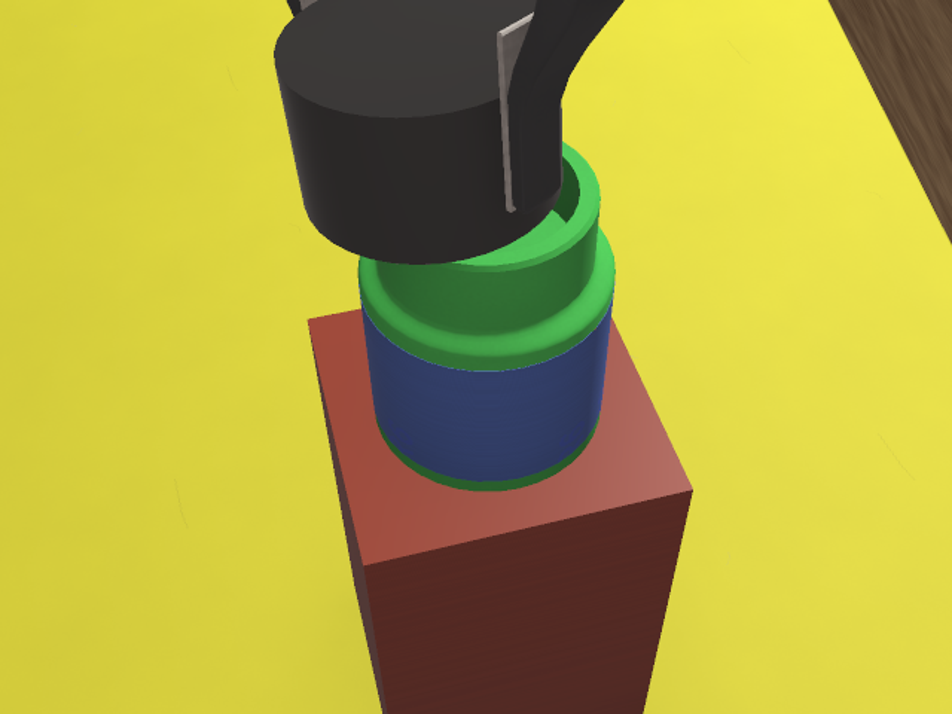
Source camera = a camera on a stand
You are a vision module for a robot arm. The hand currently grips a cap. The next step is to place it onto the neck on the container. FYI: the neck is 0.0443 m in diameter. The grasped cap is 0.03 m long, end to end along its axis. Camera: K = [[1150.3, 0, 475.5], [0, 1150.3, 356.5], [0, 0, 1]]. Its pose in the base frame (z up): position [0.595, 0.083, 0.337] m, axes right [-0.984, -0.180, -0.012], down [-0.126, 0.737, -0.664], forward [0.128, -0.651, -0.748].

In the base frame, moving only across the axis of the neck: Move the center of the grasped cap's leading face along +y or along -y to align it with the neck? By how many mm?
-y, 4 mm
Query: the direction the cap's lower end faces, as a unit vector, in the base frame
[-0.06, 0.06, -1.00]
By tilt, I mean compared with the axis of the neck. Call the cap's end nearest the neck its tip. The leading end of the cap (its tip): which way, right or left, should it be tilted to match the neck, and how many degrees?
Left, 3°
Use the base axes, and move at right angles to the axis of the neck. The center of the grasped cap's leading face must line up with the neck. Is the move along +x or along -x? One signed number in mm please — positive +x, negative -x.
-10
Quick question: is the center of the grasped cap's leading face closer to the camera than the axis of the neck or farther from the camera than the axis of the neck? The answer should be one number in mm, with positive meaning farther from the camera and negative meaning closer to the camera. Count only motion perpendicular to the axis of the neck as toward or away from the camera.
-2
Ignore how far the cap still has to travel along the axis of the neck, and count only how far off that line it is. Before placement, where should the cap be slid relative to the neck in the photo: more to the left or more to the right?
It should be slid more to the right.
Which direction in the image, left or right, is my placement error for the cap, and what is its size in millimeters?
Left, 10 mm
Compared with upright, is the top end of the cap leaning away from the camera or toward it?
away
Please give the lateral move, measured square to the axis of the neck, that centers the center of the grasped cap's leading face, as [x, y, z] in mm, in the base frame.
[-9.5, -3.9, 0.0]
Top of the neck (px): [485, 188]
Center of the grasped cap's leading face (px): [432, 182]
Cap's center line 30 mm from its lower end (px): [417, 38]
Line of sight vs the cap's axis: 55 degrees
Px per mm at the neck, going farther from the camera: 3.4
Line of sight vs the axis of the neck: 50 degrees
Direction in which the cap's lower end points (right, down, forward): [0.06, 0.71, 0.70]
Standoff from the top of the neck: 4 mm
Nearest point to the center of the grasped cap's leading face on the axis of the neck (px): [485, 174]
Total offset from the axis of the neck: 10 mm
